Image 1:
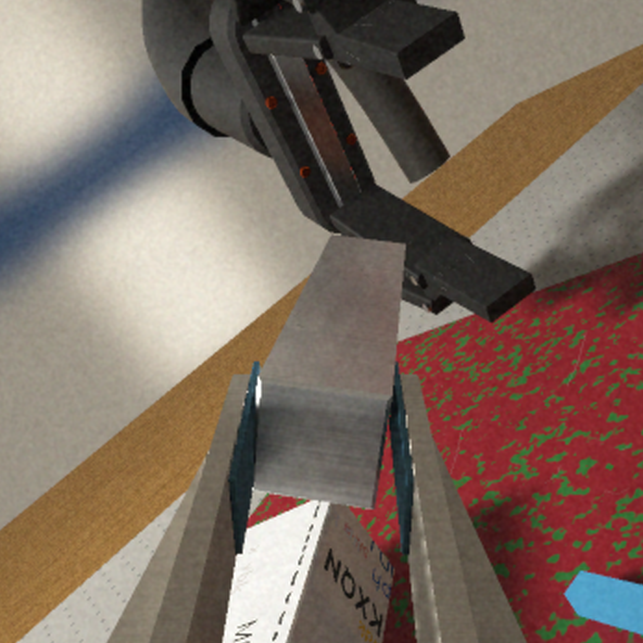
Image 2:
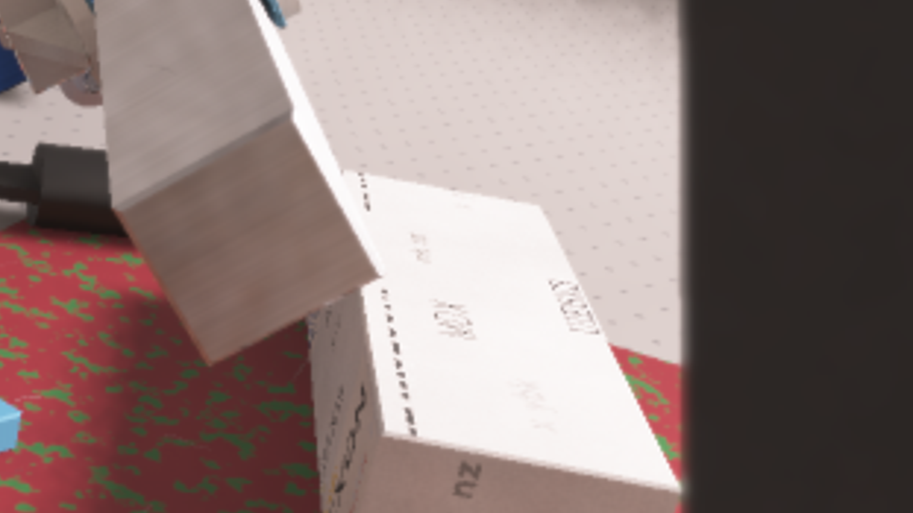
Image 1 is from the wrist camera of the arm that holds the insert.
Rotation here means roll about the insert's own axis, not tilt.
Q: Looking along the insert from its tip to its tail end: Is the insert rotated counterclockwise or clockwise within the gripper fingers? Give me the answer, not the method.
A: counterclockwise

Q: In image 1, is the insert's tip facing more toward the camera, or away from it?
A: away

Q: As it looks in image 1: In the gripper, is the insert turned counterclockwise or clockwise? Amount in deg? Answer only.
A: clockwise, 6.1°

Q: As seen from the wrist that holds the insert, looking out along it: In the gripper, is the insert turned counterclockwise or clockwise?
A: clockwise

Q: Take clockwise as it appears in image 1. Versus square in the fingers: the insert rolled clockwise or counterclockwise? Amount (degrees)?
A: clockwise, 6.1°
